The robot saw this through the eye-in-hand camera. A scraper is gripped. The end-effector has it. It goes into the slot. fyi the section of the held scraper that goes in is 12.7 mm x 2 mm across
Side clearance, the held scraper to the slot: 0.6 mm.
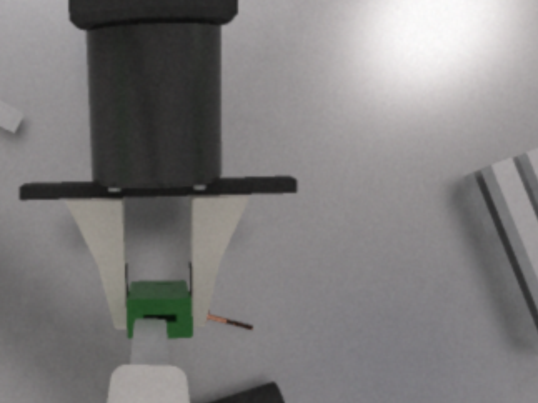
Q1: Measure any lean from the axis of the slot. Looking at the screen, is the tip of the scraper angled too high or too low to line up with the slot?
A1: Too high
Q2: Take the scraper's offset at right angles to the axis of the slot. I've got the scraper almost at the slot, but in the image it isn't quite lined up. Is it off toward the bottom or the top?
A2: top
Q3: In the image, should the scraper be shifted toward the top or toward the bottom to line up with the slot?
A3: Toward the bottom
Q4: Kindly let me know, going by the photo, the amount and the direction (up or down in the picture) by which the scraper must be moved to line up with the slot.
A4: Down, 1.5 mm
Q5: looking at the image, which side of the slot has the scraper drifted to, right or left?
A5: left
